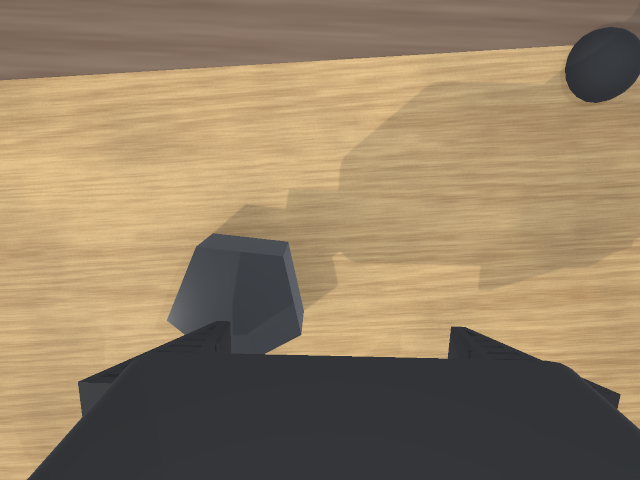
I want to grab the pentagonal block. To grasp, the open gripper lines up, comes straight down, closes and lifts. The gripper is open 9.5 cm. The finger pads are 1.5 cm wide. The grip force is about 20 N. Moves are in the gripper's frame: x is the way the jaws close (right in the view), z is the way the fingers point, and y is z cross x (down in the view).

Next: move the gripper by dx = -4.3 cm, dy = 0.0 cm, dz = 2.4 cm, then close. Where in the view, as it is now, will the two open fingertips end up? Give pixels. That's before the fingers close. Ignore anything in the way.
[153, 312] and [346, 317]

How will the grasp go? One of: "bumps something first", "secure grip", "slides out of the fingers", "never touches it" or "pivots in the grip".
secure grip

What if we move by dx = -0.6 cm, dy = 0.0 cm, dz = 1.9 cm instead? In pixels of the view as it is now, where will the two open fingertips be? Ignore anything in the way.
[226, 318] and [423, 323]

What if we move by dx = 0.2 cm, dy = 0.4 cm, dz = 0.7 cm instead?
[238, 339] and [447, 343]

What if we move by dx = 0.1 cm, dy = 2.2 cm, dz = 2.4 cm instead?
[245, 354] and [432, 359]

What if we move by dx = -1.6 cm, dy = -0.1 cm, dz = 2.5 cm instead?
[209, 310] and [400, 314]

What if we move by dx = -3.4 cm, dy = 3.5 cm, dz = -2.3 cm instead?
[135, 442] and [373, 447]

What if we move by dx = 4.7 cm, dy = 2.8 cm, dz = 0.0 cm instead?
[336, 396] and [546, 400]
